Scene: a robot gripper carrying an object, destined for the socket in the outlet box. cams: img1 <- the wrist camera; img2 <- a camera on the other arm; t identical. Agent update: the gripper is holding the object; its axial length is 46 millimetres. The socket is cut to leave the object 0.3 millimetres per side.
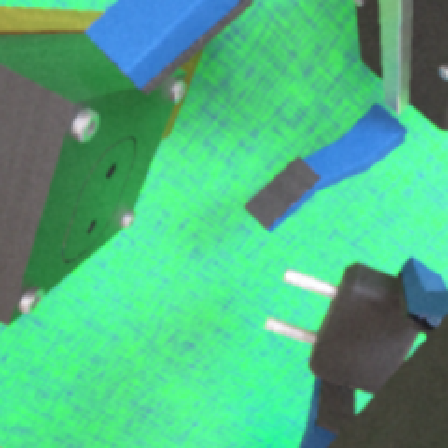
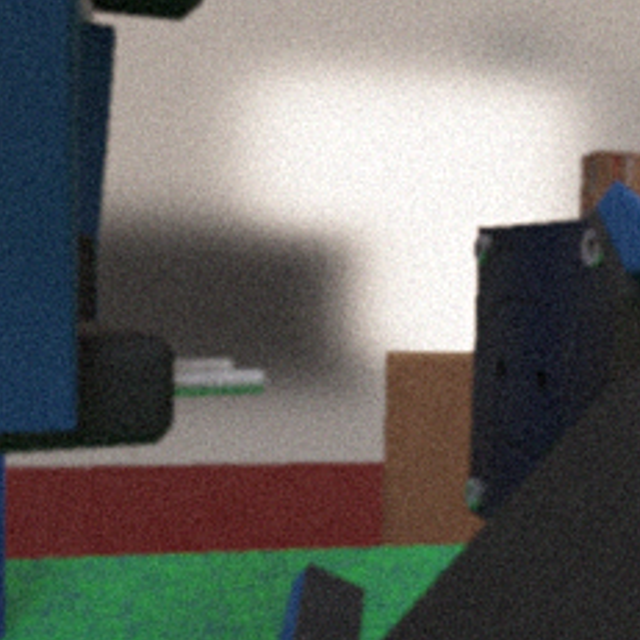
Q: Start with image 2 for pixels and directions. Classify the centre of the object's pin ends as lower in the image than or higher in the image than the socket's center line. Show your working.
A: Tip at (246, 375), socket at (520, 374)
Gap along the axis ≈ 56.1 mm
Pushed straight in, it lands at (511, 370)
Its miss has a component of 4.5 px up in the image
Scale that way ≈ 4.72 px/mm
Offset = 4.5 / 4.72 = 1.0 mm
So: higher
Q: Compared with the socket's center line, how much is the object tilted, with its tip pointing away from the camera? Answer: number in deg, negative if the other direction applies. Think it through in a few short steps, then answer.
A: If it were straight, the object would be seen about 80° from end-on
It's seen about 72° from end-on
Its rear end leans 80 - 72 = 8° closer to the camera, so its tip points farther from the camera
So: 8
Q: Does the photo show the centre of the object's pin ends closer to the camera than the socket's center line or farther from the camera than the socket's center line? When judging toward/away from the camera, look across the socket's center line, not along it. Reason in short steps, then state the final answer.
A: Image 2: tip at (246, 375), socket at (520, 374)
Image 1: tip at (275, 298), socket at (101, 200)
Let g be the gap along the axis, d the offset away from image 2's camera, and s the offset downward in image 2
s ≈ -1.0 mm
In image 2 it looks 52.0 mm out along the axis: 0.89 g + 0.45 d = 52.0
In image 1 it looks 3.9 mm across the axis (down is positive): 0.79 d - 0.61 s = 3.9
Solving: g = 56.3 mm, d = 4.2 mm
So: farther
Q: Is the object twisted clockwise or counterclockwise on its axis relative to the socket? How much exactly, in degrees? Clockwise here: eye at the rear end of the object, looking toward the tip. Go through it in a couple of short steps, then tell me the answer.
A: Across its tip, its midline runs from (246, 386) to (246, 364)
Matched to the socket, that would run from (246, 386) to (246, 364)
So it's rolled about 0°
So: 0°
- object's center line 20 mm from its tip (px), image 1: (334, 319)
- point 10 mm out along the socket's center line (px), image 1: (135, 217)
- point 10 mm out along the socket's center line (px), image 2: (476, 375)
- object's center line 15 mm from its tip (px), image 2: (165, 377)
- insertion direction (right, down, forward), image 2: [0.92, 0.00, 0.39]
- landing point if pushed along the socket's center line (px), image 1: (96, 213)
